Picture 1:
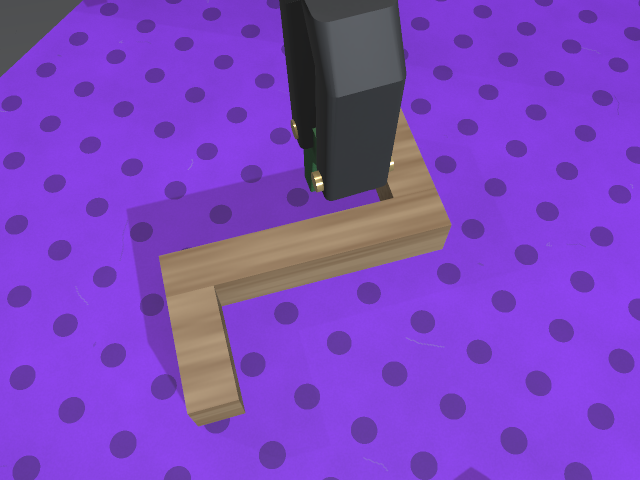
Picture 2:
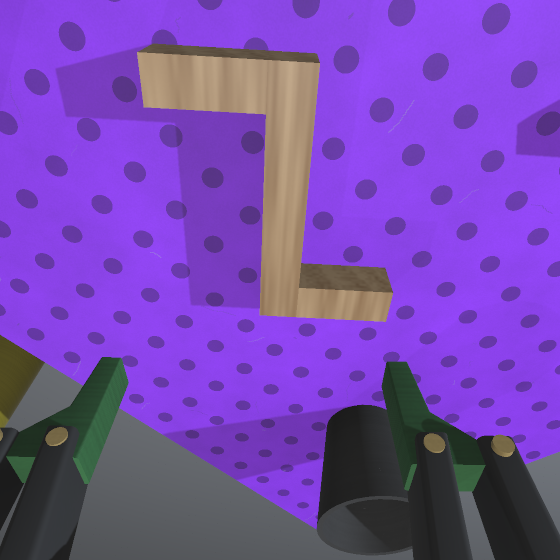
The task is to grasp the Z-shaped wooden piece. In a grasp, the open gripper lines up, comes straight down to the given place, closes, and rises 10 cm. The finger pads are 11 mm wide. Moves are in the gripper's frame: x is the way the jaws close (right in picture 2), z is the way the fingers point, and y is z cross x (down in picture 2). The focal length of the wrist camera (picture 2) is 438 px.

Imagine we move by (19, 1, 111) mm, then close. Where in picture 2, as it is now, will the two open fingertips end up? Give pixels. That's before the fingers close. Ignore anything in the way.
(232, 202) and (382, 204)

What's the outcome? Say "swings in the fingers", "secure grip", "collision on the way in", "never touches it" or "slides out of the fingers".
secure grip

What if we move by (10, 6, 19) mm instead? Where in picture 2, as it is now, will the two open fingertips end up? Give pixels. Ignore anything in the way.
(177, 340) and (402, 343)

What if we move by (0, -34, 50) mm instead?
(152, 187) and (373, 189)

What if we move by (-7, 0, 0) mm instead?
(100, 370) and (358, 374)

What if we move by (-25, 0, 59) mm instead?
(107, 257) and (292, 259)

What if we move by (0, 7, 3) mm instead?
(133, 378) and (378, 382)

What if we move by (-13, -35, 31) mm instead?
(88, 208) and (335, 210)

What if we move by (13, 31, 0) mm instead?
(183, 438) and (409, 441)

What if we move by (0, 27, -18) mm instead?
(124, 484) and (382, 489)
